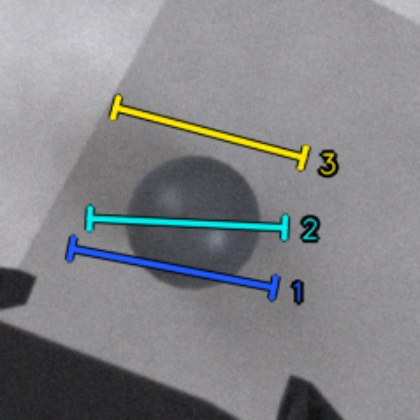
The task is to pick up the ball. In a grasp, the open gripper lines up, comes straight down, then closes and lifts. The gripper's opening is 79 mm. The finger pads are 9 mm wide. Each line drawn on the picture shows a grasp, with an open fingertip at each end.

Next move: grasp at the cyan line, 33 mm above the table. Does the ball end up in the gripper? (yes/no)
yes
